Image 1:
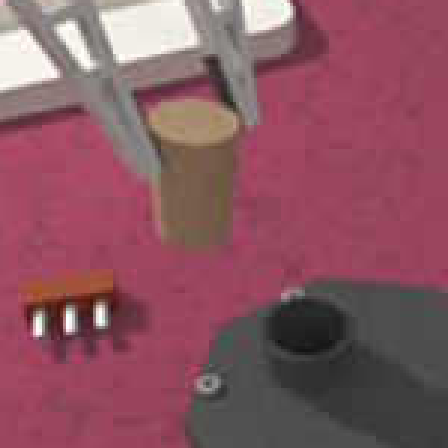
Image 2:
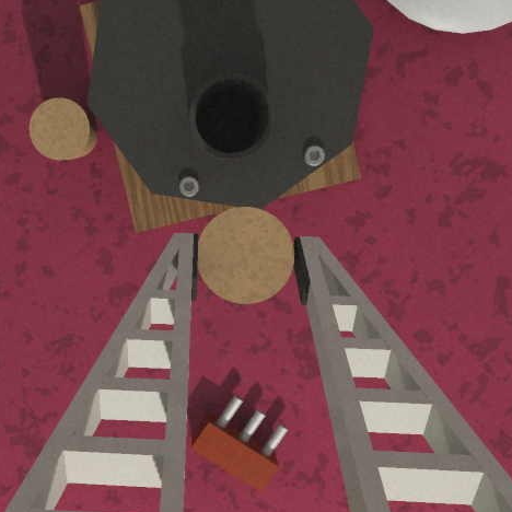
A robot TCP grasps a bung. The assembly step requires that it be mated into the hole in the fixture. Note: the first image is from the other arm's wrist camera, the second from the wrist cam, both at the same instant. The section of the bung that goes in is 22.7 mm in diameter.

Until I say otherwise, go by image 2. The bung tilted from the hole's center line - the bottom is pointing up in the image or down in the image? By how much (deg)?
down, 2°

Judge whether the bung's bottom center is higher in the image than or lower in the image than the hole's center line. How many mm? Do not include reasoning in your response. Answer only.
lower, 39.4 mm

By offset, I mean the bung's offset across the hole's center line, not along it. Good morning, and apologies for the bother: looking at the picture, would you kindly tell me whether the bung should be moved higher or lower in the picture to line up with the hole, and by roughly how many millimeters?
Higher, by 39.4 mm

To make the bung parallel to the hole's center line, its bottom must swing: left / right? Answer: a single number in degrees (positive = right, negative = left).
-9
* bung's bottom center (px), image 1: (193, 228)
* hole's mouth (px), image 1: (307, 326)
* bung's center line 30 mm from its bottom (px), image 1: (193, 133)
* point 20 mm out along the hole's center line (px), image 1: (302, 272)
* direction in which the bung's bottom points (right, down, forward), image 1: [-0.09, 0.72, 0.68]
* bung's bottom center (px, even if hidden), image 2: (254, 247)
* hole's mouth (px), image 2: (231, 116)
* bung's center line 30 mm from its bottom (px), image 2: (245, 254)
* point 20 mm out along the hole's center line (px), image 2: (235, 109)
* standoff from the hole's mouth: 16.4 mm
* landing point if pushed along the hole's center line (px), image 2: (250, 241)
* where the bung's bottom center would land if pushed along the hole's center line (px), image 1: (202, 272)

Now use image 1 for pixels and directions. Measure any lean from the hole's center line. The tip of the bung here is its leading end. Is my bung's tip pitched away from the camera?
No.

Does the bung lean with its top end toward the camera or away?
away
